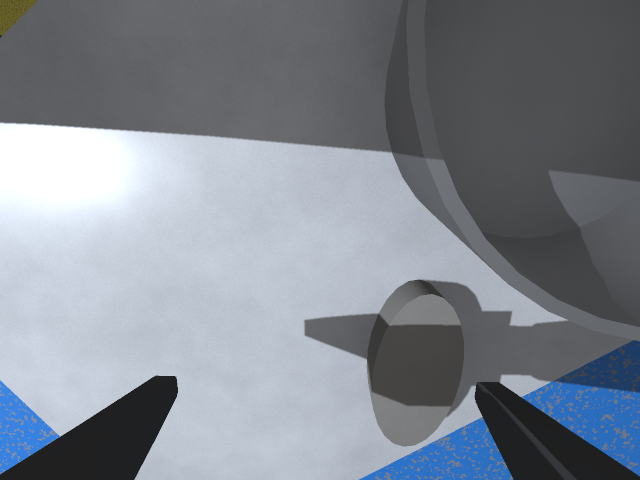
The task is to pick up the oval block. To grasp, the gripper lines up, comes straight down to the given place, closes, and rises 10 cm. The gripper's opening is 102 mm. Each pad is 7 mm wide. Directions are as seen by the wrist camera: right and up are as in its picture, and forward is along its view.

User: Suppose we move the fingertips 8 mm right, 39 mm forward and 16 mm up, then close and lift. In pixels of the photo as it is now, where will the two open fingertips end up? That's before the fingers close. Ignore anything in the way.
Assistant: (233, 309) and (448, 312)

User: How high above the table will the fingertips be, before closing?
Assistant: 6 mm

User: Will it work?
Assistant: No.

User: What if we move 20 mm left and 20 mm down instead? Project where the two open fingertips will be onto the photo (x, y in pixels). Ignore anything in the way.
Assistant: (118, 442) and (415, 449)
